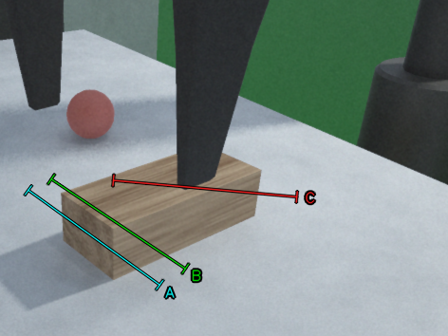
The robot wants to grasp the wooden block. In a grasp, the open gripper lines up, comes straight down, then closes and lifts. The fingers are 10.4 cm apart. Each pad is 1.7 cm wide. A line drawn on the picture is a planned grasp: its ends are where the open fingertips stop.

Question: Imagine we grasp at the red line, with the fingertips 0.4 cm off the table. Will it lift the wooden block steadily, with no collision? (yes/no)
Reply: no
